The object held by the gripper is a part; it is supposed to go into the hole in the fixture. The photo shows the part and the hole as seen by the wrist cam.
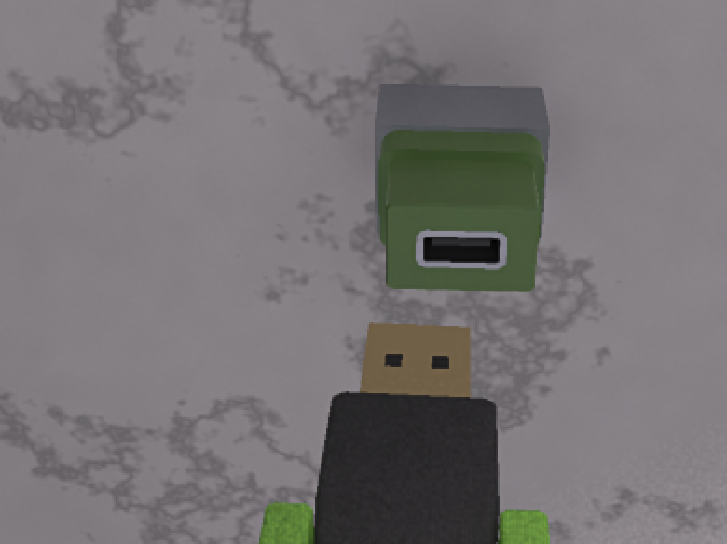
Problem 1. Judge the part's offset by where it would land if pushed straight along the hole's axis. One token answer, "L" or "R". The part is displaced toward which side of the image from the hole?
L

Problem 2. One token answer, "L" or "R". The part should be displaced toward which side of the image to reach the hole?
R

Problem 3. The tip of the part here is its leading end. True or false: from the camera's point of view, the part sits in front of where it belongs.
True

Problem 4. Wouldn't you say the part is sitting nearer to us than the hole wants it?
Yes

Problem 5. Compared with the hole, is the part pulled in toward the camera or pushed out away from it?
Pulled in

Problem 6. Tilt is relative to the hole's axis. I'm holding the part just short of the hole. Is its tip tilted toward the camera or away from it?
Toward the camera.

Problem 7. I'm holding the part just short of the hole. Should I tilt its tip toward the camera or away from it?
Away from the camera.

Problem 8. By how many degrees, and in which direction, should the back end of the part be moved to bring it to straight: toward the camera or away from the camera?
2°, toward the camera
